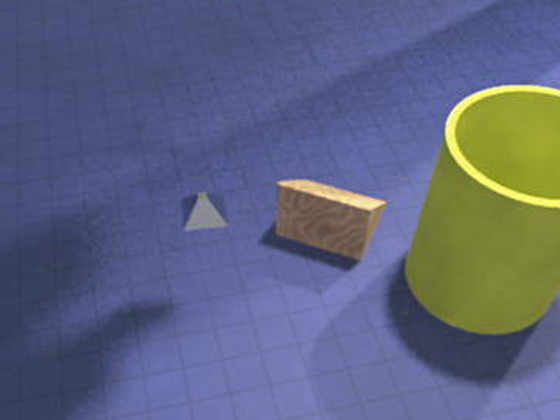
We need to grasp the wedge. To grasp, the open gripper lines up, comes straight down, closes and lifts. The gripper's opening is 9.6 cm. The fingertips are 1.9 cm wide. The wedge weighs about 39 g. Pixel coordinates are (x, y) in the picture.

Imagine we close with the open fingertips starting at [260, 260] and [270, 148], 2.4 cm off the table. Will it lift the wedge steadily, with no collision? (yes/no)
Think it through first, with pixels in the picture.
Way in: clear.
The fingers overlap it by 1.7 cm from their tips.
They meet a corner or a slope.
That's too steep for friction to hold.
Answer: no
